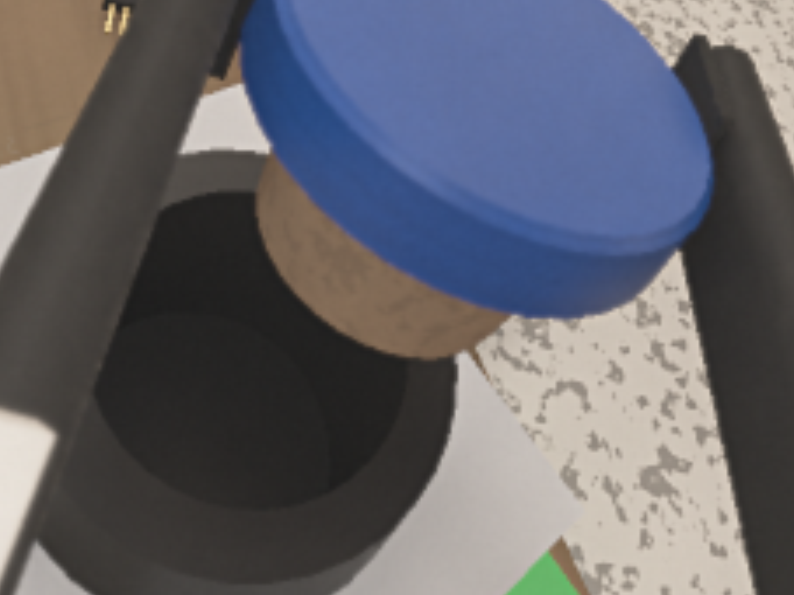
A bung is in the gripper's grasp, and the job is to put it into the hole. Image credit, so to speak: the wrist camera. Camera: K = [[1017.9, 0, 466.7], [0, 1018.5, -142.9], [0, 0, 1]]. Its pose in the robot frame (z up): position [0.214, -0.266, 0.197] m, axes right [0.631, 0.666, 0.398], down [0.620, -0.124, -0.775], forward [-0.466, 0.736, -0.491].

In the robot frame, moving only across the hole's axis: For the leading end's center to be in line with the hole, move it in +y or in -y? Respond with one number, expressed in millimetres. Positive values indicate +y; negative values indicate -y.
-11.6

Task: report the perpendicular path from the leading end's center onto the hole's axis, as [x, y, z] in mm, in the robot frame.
[-1.6, -11.6, 0.0]

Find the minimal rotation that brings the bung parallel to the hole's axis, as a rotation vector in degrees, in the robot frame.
[8, 3, 0]

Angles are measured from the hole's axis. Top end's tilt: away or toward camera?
away

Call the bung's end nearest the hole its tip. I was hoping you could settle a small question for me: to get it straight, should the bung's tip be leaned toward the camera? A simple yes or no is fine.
No

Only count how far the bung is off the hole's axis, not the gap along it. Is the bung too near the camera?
No
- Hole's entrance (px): (255, 330)
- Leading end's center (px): (388, 231)
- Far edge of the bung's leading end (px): (427, 155)
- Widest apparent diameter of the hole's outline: 332 px
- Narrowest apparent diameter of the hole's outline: 310 px
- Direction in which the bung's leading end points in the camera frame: [-0.46, 0.81, 0.36]
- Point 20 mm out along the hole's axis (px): (320, 211)
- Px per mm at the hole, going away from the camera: 9.2
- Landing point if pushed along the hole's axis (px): (350, 293)
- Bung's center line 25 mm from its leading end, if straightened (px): (486, 68)
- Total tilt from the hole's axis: 8 degrees
